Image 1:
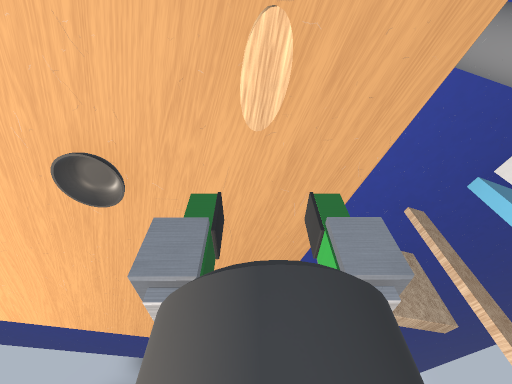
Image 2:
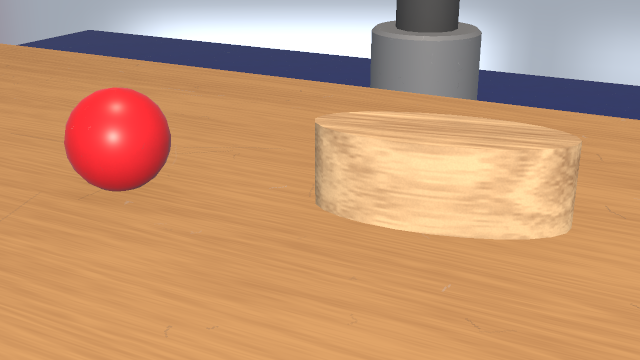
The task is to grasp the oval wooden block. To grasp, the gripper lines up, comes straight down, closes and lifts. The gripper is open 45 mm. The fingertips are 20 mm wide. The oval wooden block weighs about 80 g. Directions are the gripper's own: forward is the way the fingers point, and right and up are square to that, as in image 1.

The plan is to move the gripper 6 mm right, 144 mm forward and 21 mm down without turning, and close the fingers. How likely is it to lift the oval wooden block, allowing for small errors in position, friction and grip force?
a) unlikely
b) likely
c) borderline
c
